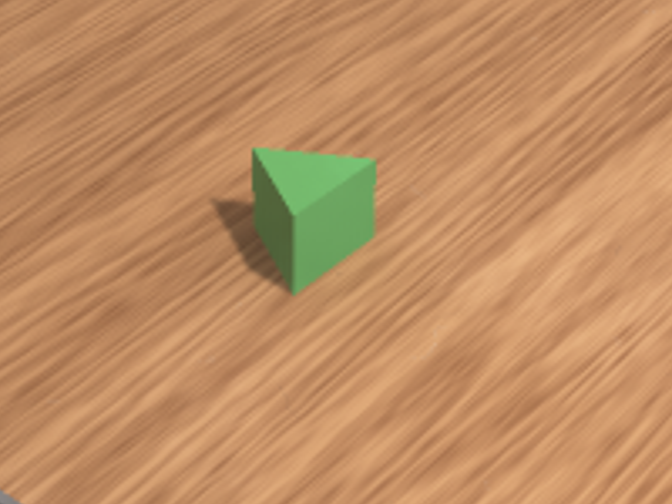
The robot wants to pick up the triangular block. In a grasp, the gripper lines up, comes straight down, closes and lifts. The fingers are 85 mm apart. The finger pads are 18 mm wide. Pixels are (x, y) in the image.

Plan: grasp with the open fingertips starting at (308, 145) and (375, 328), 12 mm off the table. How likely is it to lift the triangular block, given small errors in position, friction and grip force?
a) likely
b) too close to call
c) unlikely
b
